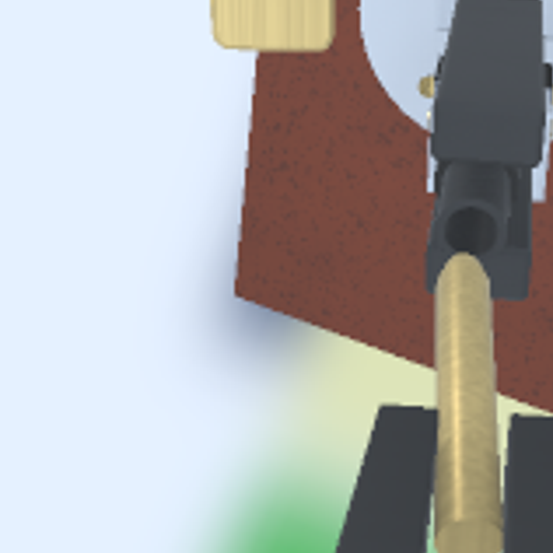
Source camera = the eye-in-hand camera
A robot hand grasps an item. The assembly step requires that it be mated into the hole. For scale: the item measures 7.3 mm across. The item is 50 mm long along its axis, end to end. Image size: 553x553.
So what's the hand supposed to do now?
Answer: Swing the item's tail end 4° to the left and 7° toward the viewer, pivoting on its tip. Move the item 0.6 mm to the right and 2.2 mm toward the viewer. Then slide it straight in.
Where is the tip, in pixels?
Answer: [462, 267]
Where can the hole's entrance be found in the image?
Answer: [471, 232]
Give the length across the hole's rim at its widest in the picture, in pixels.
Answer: 55
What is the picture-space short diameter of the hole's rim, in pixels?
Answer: 49
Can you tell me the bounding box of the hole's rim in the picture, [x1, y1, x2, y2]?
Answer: [444, 207, 498, 256]
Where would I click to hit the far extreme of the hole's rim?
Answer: [468, 256]
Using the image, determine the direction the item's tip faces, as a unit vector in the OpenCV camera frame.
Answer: [-0.05, -0.61, 0.79]
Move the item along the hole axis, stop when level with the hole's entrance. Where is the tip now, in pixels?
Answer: [465, 245]
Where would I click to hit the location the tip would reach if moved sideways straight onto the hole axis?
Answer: [468, 254]
